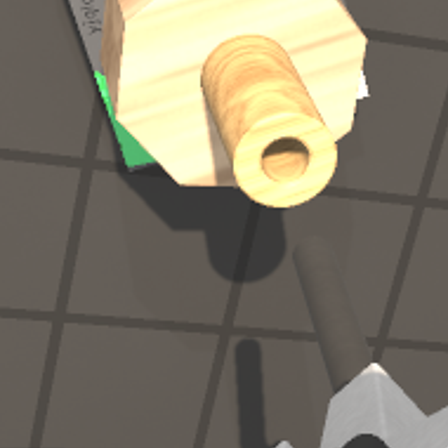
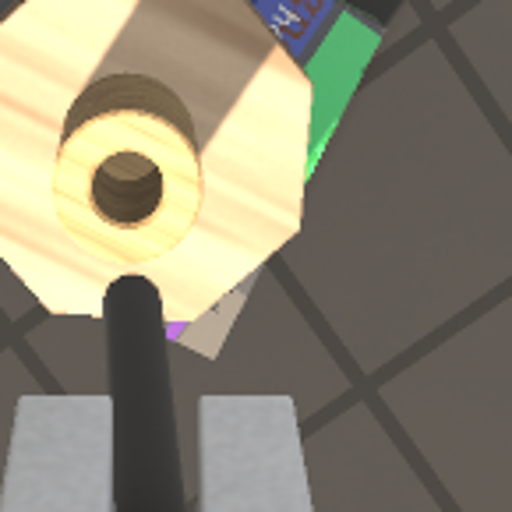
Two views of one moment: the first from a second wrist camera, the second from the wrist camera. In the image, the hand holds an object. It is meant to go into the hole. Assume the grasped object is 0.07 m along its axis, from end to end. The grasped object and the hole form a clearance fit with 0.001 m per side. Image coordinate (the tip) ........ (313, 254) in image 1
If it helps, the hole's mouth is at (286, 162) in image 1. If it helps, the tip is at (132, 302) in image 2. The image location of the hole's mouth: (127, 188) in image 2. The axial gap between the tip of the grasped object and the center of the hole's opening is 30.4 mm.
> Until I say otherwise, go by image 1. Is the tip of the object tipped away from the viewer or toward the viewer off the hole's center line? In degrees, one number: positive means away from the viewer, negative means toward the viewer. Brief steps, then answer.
If it were straight, the object would be seen about 32° from end-on
It's seen about 28° from end-on
Its back end leans 32 - 28 = 4° toward the viewer, so its tip points away from the viewer
Final answer: +4
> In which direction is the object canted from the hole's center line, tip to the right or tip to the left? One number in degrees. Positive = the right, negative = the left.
+3
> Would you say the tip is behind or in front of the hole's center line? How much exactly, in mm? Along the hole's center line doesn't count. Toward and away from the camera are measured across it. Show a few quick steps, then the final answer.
Tip at (313, 254), hole at (286, 162)
Gap along the axis ≈ 30.4 mm
Pushed straight in, it lands at (263, 144)
Its miss has a component of 25.8 px toward the viewer
Scale that way ≈ 6.66 px/mm
Offset = 25.8 / 6.66 = 3.9 mm
Final answer: In front, 3.9 mm
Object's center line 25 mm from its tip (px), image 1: (349, 365)
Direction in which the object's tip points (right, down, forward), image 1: [-0.21, -0.41, 0.89]
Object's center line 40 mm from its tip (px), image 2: (145, 478)
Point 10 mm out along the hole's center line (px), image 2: (127, 206)
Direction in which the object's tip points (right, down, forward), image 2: [-0.03, -0.42, 0.91]
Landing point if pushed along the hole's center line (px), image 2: (131, 233)
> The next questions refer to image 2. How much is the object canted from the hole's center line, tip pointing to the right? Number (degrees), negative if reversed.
-1
